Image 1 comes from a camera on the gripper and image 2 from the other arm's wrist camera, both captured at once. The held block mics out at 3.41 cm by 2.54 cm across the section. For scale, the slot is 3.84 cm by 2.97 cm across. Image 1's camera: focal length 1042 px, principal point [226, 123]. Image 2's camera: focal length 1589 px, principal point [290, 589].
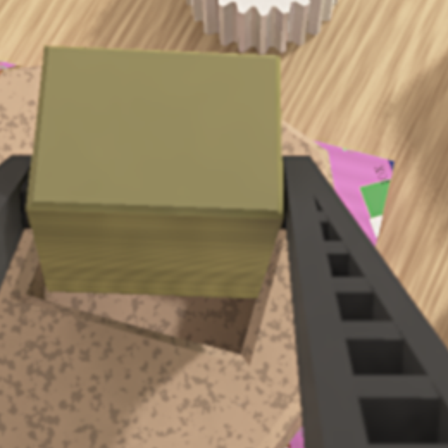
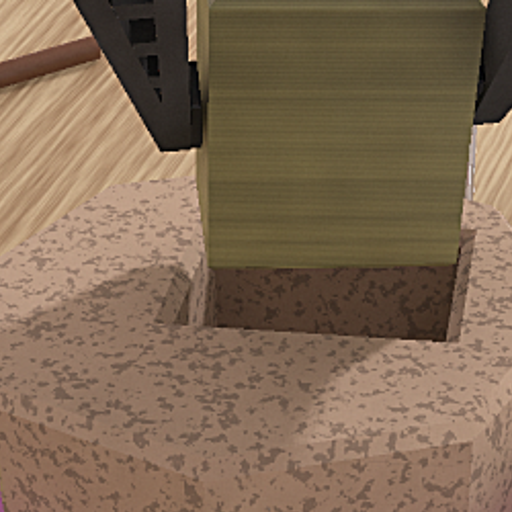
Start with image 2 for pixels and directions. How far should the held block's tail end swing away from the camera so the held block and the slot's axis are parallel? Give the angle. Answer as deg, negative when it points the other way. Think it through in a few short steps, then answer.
If it were straight, the held block would be seen about 63° from end-on
It's seen about 63° from end-on
Its tail end leans 63 - 63 = 0°
Answer: 0
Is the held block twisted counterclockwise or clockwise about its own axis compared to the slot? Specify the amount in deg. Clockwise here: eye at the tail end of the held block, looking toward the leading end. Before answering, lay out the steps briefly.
Across its leading end, its midline runs from [207, 228] to [433, 225]
Matched to the slot, that would run from [209, 214] to [434, 239]
So it's rolled about 15° counterclockwise
Answer: Counterclockwise, 15 degrees
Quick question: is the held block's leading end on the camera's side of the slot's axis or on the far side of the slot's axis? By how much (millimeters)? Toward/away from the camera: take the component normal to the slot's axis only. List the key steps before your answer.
Image 2: leading end at [321, 227], slot at [321, 274]
Image 1: leading end at [156, 224], slot at [157, 241]
Let g be the gap along the axis, d the offset away from image 2's camera, and s the offset to the right in image 2
s ≈ 0.0 mm
In image 2 it looks 6.6 mm out along the axis: 0.88 g + 0.47 d = 6.6
In image 1 it looks 2.9 mm out along the axis: 0.37 g + 0.9 d - 0.24 s = 2.9
Solving: g = 7.4 mm, d = 0.2 mm
Answer: Far side, 0.2 mm
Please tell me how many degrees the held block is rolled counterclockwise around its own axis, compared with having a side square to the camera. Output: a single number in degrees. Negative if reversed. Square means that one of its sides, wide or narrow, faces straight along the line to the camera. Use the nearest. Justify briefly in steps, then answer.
Across its leading end, its midline runs from [207, 228] to [433, 225]
Square to the camera, that would run from [207, 220] to [435, 233]
So it's rolled about 8° counterclockwise
Answer: 8
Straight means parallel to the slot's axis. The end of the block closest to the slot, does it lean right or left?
It leans left.
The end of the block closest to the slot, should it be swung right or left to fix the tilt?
It should be swung right.
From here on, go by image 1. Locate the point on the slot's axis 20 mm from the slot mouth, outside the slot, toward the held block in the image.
[152, 194]
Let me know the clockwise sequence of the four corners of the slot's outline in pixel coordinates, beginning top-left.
[82, 141], [284, 194], [241, 351], [24, 291]
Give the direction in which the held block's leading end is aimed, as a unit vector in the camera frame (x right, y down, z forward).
[-0.07, 0.46, 0.89]
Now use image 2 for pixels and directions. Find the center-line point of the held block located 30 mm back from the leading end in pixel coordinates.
[333, 16]
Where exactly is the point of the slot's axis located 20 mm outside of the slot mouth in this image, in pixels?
[320, 142]
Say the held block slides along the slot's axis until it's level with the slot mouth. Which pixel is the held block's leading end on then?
[321, 273]
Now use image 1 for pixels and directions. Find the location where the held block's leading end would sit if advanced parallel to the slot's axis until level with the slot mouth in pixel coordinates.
[158, 240]
